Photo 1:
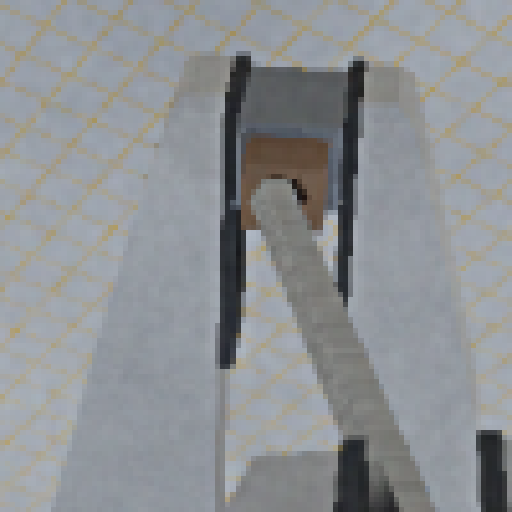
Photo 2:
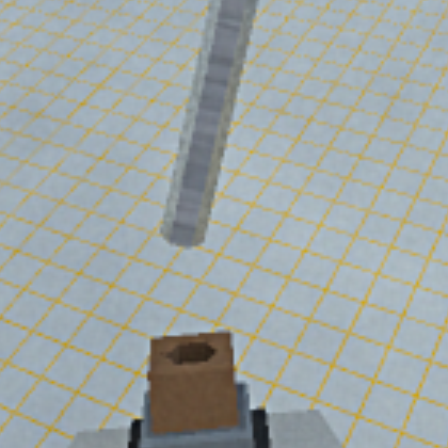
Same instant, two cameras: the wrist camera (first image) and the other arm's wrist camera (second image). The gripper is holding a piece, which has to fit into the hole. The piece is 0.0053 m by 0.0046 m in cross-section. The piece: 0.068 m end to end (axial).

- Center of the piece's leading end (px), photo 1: [272, 198]
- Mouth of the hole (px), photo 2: [191, 350]
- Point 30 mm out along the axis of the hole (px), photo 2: [169, 93]

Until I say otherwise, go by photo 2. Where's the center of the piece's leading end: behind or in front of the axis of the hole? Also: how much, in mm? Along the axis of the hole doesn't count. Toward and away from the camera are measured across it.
Behind, 6.0 mm
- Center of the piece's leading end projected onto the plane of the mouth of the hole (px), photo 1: [281, 152]
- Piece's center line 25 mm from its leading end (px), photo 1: [325, 324]

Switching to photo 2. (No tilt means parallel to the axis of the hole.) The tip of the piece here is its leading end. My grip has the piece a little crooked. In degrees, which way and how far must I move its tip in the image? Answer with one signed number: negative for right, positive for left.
-16°

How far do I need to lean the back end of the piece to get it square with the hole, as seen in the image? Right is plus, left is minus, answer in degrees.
-16°
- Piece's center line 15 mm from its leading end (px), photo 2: [208, 118]
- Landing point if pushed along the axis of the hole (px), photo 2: [188, 326]
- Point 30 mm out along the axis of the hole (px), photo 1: [255, 349]

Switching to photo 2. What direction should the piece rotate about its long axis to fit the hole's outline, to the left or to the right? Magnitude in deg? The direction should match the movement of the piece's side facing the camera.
Can't tell exactly from this view: somewhere between 18° left and 11° right. I'd look again from closer, or from another side.
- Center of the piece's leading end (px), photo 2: [181, 240]
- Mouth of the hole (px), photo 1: [282, 199]

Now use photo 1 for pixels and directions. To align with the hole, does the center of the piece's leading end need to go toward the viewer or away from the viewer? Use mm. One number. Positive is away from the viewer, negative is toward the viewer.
6.0

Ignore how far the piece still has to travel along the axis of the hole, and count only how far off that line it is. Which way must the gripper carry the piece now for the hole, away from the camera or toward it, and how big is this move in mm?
Away from the camera, 6.0 mm.
